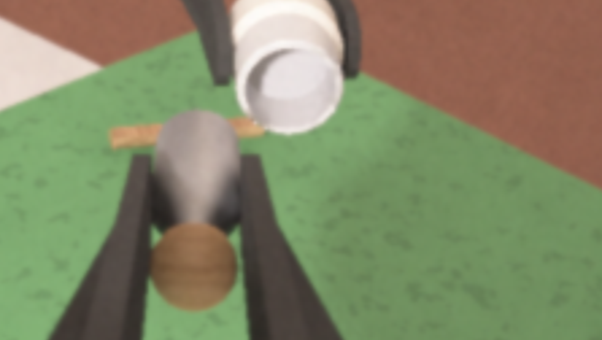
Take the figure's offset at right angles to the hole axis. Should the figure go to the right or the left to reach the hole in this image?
The right

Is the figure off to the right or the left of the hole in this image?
The left

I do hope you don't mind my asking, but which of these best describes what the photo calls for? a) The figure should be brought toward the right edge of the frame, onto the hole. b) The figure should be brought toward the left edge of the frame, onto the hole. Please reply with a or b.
a

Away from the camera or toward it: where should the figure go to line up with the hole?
Away from it

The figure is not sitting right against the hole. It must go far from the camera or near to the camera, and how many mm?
Far from the camera, by 1.9 mm.

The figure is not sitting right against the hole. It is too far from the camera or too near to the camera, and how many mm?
Too near to the camera, by 1.9 mm.

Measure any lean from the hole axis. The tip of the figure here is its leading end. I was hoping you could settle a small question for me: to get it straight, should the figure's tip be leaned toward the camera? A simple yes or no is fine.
Yes

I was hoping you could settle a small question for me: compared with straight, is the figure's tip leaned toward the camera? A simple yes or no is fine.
No
